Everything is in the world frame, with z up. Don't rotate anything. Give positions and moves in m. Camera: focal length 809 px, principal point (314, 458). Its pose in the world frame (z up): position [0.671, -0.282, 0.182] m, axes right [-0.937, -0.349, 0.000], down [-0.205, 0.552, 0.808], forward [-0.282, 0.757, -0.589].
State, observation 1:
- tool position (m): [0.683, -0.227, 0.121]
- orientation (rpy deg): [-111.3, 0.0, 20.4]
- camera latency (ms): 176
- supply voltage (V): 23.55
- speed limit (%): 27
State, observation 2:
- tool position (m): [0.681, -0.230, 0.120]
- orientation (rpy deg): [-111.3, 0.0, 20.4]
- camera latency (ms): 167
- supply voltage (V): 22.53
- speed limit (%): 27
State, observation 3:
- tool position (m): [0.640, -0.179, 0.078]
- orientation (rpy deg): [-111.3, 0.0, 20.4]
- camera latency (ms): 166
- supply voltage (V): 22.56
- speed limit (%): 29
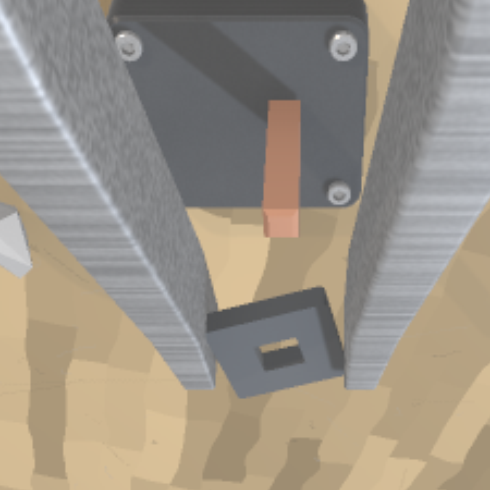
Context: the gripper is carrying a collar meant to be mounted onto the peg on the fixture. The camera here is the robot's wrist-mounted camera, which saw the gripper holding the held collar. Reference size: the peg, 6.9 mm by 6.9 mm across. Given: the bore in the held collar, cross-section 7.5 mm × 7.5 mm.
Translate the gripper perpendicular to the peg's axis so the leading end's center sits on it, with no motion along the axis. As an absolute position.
[0.641, -0.181, 0.078]
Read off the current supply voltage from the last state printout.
22.56 V
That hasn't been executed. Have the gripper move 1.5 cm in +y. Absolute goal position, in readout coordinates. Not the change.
[0.640, -0.164, 0.078]
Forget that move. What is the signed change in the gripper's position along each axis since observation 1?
[-0.043, 0.048, -0.043]
